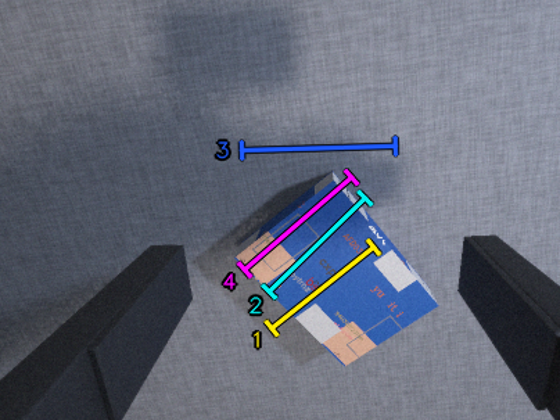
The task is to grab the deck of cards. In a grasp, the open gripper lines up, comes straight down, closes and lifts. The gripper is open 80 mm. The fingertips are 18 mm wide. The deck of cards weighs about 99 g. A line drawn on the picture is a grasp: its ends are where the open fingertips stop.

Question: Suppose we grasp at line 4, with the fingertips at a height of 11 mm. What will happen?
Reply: It's held firmly, and lifts cleanly.
